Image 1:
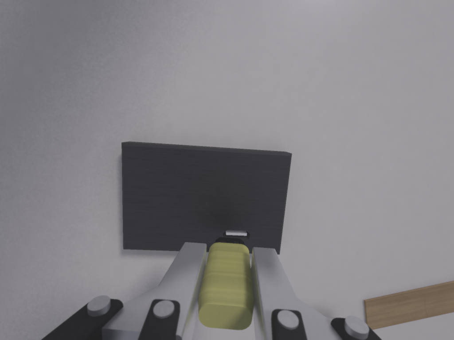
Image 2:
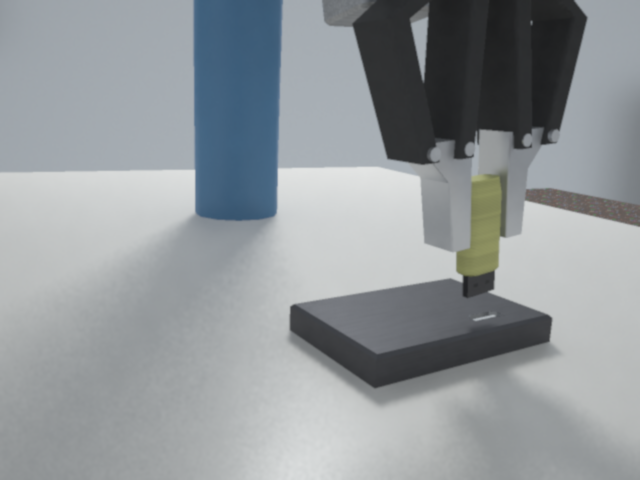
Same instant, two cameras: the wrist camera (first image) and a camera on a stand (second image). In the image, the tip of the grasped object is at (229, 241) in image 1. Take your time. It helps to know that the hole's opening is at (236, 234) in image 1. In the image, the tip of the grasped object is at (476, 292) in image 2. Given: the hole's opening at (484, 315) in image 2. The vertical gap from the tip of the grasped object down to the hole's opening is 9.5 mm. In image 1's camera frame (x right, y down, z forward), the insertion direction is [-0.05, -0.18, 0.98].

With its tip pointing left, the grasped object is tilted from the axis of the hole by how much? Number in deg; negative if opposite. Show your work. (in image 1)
Tip at (229, 241)
30 mm back along its center line: (227, 284)
If it were straight, that would be at (235, 284)
The difference has a component of 8.2 px left
At about 2.84 px/mm, that's 8.2 / 2.84 = 2.9 mm
Its tail end leans asin(2.9 / 30) = 6° that way, so its tip points right
Final answer: -6
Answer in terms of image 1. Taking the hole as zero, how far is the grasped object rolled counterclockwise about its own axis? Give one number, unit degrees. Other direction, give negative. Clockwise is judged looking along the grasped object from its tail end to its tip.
1
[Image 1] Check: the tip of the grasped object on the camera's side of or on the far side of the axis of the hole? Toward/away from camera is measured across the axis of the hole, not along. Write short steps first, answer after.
Image 1: tip at (229, 241), hole at (236, 234)
Image 2: tip at (476, 292), hole at (484, 315)
Let g be the gap along the axis, d the offset away from image 1's camera, and s the offset to the right in image 1
s ≈ -4.0 mm
In image 1 it looks 2.5 mm out along the axis: 0.46 g + 0.89 d + 0.03 s = 2.5
In image 2 it looks 8.2 mm out along the axis: 0.95 g - 0.16 d + 0.28 s = 8.2
Solving: g = 9.5 mm, d = -2.0 mm
Final answer: camera's side
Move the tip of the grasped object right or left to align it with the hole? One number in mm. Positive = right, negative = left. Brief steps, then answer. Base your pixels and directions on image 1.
Tip at (229, 241), hole at (236, 234)
Gap along the axis ≈ 9.5 mm
Pushed straight in, it lands at (228, 232)
Its miss has a component of 7.5 px left
Scale that way ≈ 1.88 px/mm
Offset = 7.5 / 1.88 = 4.0 mm
Final answer: 4.0
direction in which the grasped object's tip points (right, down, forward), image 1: [0.04, -0.18, 0.98]
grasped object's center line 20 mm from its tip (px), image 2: (478, 241)
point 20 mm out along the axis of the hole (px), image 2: (489, 265)
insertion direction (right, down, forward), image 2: [-0.03, 0.97, 0.22]
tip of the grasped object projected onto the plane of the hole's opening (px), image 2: (474, 316)
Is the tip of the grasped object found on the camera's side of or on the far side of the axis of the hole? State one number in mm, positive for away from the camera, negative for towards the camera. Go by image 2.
-2.5
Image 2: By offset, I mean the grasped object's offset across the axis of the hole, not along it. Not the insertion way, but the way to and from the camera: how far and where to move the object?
2.5 mm farther from the camera
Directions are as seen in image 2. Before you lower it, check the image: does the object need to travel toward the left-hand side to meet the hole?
No
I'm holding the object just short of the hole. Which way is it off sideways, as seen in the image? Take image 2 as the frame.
Left.
